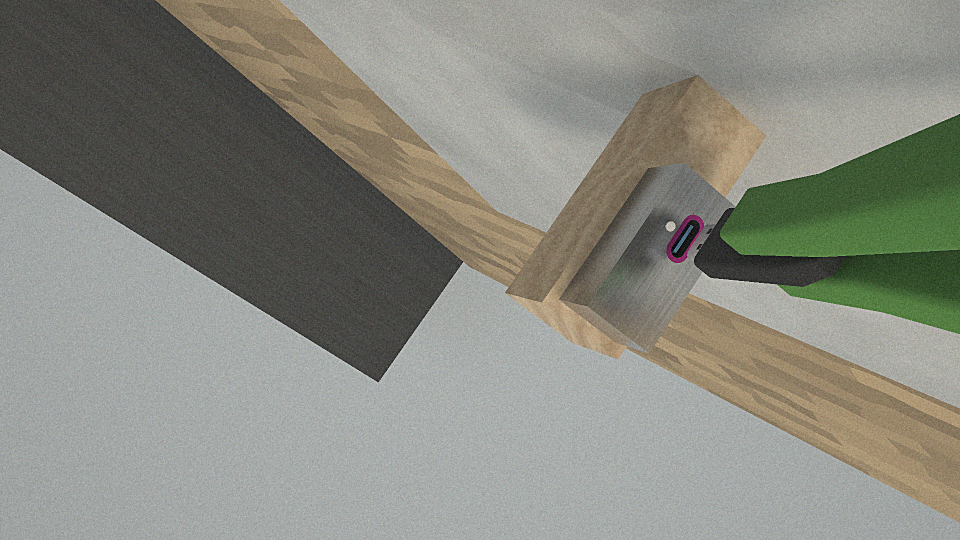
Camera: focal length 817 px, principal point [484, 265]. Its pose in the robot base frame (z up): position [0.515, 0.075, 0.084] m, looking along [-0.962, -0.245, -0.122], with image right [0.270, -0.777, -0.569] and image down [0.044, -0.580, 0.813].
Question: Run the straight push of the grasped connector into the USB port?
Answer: No. Shift the grasped connector 0.6 mm toward the top of the picture. Then push it straight in.
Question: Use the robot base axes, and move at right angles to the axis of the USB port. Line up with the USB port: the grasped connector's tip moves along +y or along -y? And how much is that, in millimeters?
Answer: +y, 0.6 mm
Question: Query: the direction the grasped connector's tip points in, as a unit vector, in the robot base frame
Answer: [-1.00, 0.00, 0.01]
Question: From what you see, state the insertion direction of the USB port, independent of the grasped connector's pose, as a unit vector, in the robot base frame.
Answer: [-1.00, 0.00, 0.00]
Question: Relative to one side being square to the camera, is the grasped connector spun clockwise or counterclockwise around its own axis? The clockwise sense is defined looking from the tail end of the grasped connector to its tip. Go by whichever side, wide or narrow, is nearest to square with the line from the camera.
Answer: Clockwise
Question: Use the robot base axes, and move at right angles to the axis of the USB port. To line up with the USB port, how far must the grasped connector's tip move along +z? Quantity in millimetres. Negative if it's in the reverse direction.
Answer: -0.4
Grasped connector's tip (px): [700, 242]
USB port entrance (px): [685, 238]
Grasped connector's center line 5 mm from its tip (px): [713, 242]
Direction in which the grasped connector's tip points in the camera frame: [-0.27, -0.04, 0.96]
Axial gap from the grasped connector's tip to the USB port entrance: 5.3 mm
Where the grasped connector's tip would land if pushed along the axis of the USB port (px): [686, 242]
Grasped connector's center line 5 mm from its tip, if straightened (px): [713, 243]
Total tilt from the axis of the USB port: 0.4°
